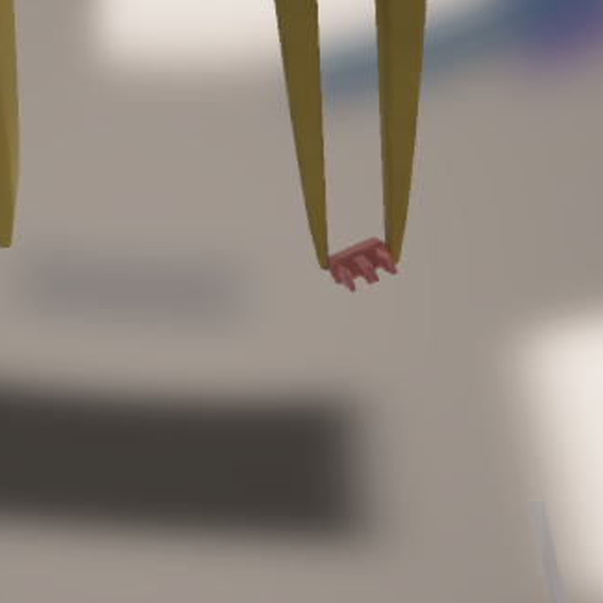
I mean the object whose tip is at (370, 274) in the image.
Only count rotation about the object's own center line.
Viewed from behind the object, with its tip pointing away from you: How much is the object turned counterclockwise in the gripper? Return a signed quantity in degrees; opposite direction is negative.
-21
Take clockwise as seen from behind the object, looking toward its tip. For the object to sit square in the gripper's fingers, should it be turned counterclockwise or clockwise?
Counterclockwise
